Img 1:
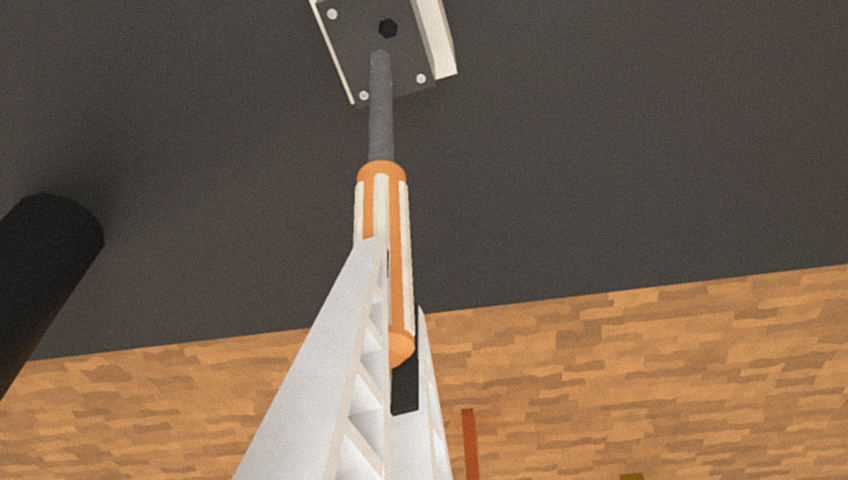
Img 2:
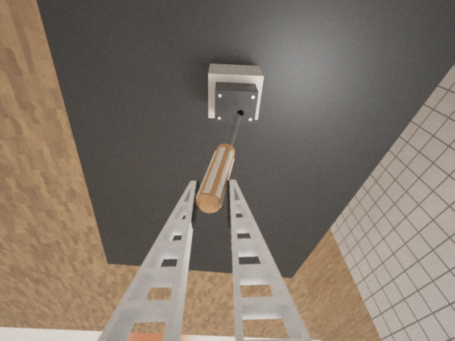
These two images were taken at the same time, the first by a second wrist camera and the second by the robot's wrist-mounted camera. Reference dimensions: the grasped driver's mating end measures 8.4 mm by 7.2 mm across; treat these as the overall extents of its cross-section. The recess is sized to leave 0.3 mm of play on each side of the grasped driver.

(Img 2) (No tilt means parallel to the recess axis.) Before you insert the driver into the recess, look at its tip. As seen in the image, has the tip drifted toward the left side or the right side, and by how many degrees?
The right side, 11 degrees
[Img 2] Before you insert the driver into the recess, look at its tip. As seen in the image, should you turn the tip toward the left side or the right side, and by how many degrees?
The left side, 11 degrees
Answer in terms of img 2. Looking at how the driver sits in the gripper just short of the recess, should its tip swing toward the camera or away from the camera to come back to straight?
Its tip should swing 3° toward the camera.
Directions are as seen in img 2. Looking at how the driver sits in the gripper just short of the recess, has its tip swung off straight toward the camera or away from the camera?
Its tip has swung 3° away from the camera.
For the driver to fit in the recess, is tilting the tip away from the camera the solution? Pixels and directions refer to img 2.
No
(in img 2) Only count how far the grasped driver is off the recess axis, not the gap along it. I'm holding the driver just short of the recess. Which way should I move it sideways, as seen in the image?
Right.
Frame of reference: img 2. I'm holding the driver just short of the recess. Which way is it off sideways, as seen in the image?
Left.
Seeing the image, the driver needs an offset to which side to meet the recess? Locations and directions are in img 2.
The right
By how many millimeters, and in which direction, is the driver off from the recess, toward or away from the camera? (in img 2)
4.7 mm toward the camera
